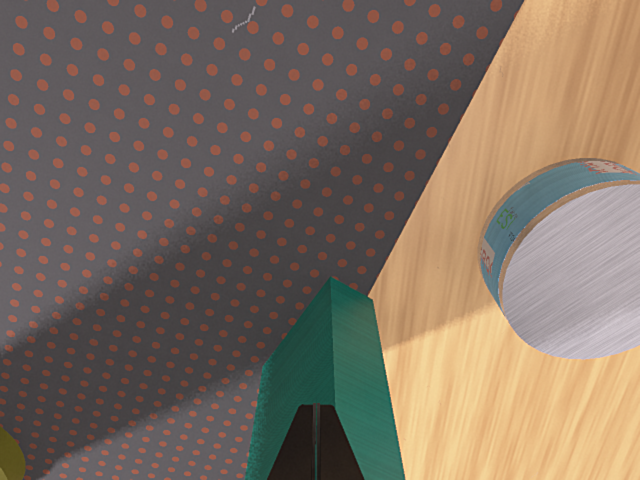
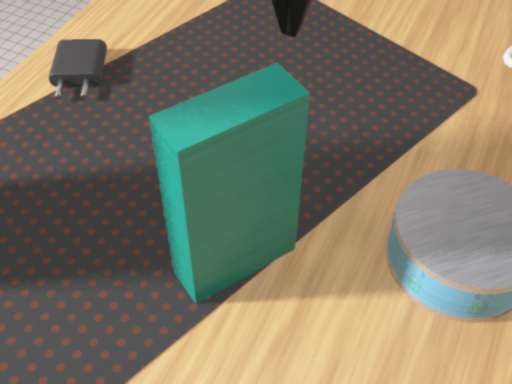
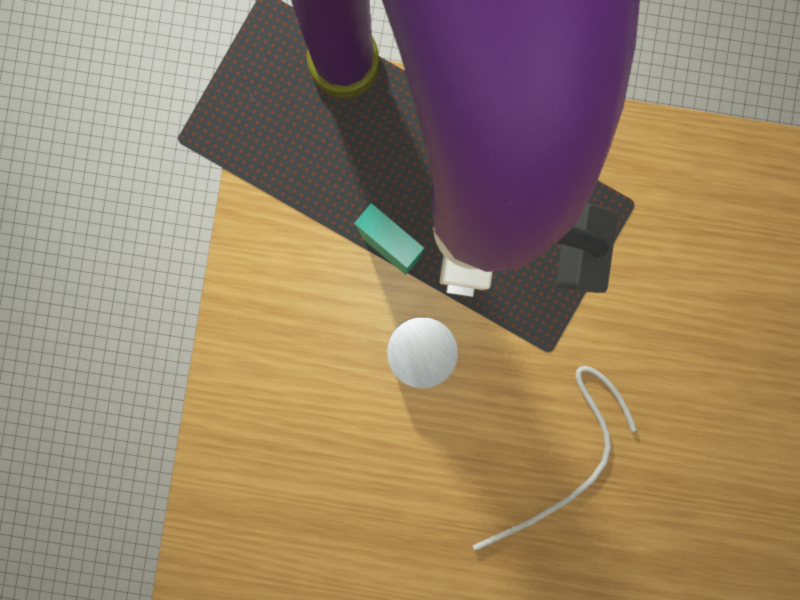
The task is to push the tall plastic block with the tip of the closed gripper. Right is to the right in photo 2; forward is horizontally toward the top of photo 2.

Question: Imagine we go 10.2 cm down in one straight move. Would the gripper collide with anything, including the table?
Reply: No.
